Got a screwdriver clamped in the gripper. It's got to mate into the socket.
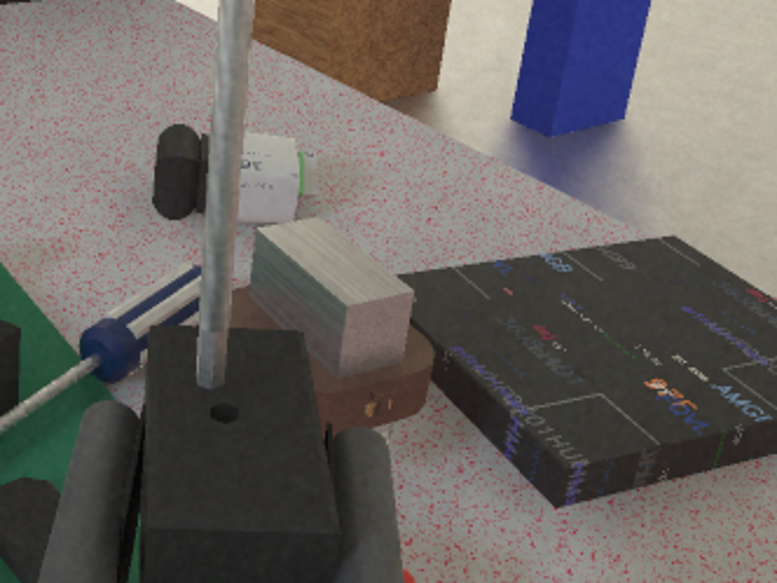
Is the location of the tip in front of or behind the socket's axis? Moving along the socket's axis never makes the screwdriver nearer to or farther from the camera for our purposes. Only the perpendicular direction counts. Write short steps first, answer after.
Tip at (209, 381), socket at (224, 413)
Gap along the axis ≈ 3.0 mm
Pushed straight in, it lands at (208, 398)
Its miss has a component of 12.7 px away from the viewer
Scale that way ≈ 4.54 px/mm
Offset = 12.7 / 4.54 = 2.8 mm
=> behind
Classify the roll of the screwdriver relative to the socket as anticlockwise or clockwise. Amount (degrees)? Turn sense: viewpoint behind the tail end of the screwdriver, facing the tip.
Unclear from this view: somewhere between 13° clockwise and 14° anticlockwise. I'd look again from closer, or from another side.
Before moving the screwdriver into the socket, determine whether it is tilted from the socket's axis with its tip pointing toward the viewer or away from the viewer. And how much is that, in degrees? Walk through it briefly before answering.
Tip at (209, 381)
50 mm back along its center line: (232, 57)
If it were straight, that would be at (242, 54)
The difference has a component of 4.1 px toward the viewer
At about 3.03 px/mm, that's 4.1 / 3.03 = 1.4 mm
Its tail end leans asin(1.4 / 50) = 2° that way, so its tip points away from the viewer
=> 2° away
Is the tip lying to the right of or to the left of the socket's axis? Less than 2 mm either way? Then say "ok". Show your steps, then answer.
Tip at (209, 381), socket at (224, 413)
Gap along the axis ≈ 3.0 mm
Pushed straight in, it lands at (208, 398)
Its miss has a component of 18.3 px to the left
Scale that way ≈ 7.08 px/mm
Offset = 18.3 / 7.08 = 2.6 mm
=> left
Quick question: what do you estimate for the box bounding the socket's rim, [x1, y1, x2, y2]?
[210, 403, 239, 423]
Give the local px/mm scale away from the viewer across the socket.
4.6
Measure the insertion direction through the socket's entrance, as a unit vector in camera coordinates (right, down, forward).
[-0.09, 0.91, 0.41]
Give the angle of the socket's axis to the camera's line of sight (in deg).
51
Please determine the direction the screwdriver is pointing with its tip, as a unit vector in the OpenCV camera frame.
[-0.06, 0.90, 0.44]
